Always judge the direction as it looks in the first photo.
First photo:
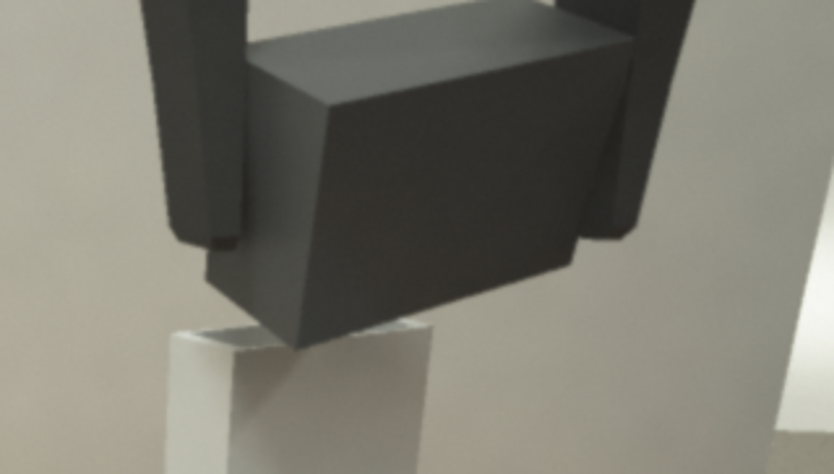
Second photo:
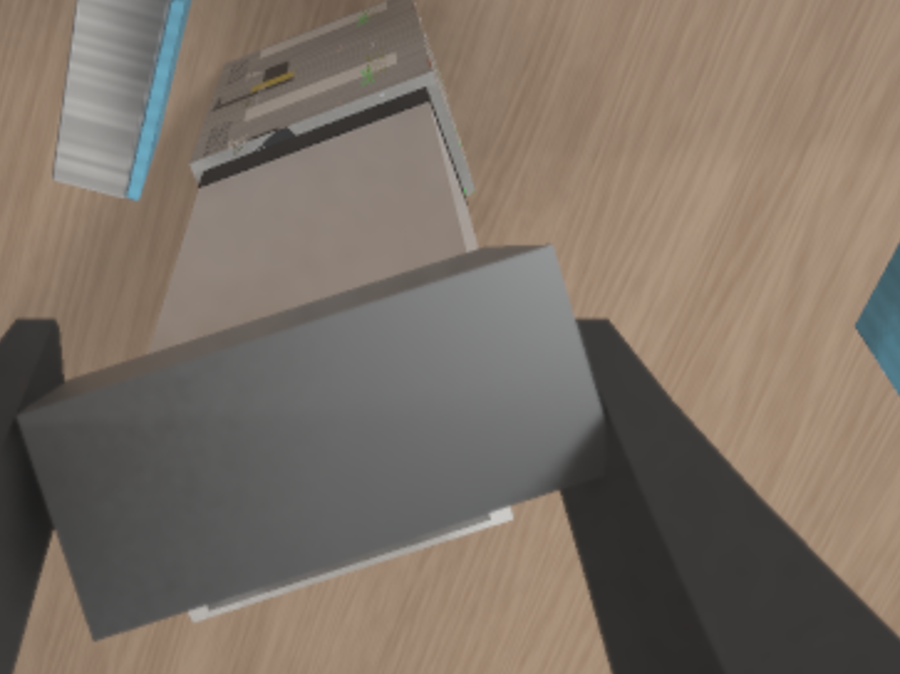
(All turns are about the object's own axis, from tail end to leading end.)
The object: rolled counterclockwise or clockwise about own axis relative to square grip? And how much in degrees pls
17.5° counterclockwise
